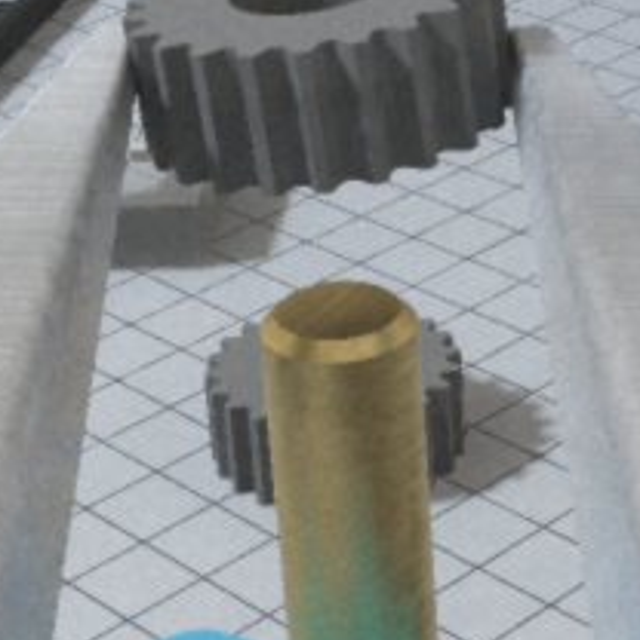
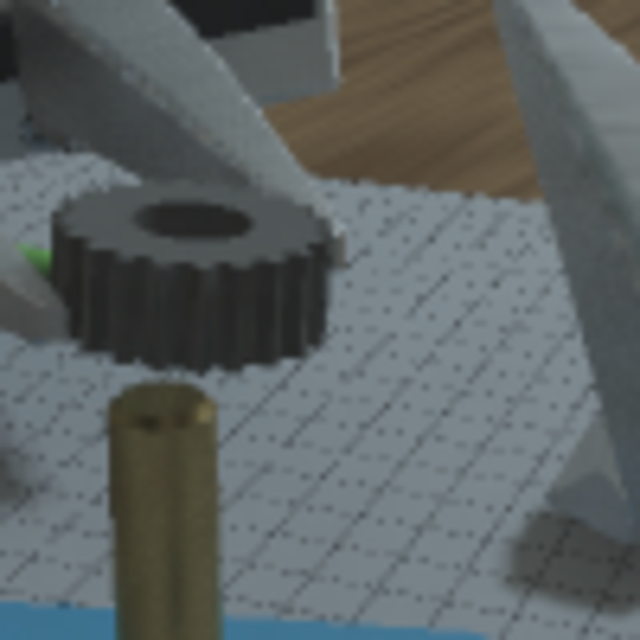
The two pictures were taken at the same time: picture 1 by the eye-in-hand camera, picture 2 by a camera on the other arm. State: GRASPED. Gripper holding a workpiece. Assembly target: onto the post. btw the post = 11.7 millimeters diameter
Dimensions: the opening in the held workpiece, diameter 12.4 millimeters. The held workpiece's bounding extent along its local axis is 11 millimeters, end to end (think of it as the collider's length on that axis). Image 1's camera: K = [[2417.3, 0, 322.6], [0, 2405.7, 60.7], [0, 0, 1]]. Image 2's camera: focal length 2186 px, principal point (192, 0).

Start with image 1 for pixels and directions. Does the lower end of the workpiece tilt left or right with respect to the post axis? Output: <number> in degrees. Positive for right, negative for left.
5
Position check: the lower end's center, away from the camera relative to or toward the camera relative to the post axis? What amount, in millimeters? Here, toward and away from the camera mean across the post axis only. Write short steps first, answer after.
Image 1: lower end at (331, 117), post at (337, 309)
Image 2: lower end at (186, 322), post at (161, 397)
Let g be the gap along the axis, d the offset away from image 1's camera, and s the offset to the right in image 1
s ≈ 0.6 mm
In image 1 it looks 14.4 mm out along the axis: 0.89 g + 0.46 d = 14.4
In image 2 it looks 7.3 mm out along the axis: 0.92 g - 0.37 d - 0.15 s = 7.3
Solving: g = 11.6 mm, d = 8.9 mm
So: away, 8.9 mm
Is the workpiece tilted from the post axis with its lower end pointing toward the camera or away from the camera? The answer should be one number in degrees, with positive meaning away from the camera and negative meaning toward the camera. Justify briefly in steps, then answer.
If it were straight, the workpiece would be seen about 67° from end-on
It's seen about 68° from end-on
Its tail end leans 68 - 67 = 1° away from the camera, so its lower end points toward the camera
So: -1
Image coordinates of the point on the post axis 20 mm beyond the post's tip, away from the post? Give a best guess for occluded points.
(318, 58)
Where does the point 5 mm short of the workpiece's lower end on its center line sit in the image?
(321, 56)
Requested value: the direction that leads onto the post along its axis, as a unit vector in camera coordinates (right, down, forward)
[0.07, 0.93, 0.37]
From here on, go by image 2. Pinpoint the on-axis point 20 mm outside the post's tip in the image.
(155, 217)
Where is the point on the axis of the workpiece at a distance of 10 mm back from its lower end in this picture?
(192, 227)
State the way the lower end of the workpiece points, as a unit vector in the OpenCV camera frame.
[-0.05, 0.98, 0.21]
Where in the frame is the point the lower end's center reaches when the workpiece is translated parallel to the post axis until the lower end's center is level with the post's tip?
(189, 429)
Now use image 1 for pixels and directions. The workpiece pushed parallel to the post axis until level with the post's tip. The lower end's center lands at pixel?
(342, 256)
